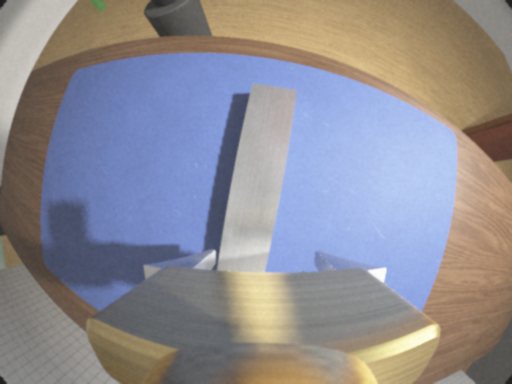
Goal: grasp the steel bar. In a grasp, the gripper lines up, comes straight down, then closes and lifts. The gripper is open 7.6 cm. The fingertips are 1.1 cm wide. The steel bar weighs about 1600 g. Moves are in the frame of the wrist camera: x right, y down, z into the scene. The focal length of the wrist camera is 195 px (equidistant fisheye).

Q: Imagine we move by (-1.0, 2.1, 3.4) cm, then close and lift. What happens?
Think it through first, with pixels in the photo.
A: Open fingertips: (213, 264) and (292, 266)
Their height above the table: 0.9 cm
Way in: clear.
The fingers overlap it by 1.1 cm from their tips.
Width at the pads: 4.3 cm
Once gripped, the pads press on it about 5° from head-on.
Weight: about 1600 g
Center of mass: (252, 212), 5.3 cm horizontally from the middle of where it's gripped
That's more twist than the pads can resist.
Answer: It swings in the fingers, since they grip too far from its center of mass.
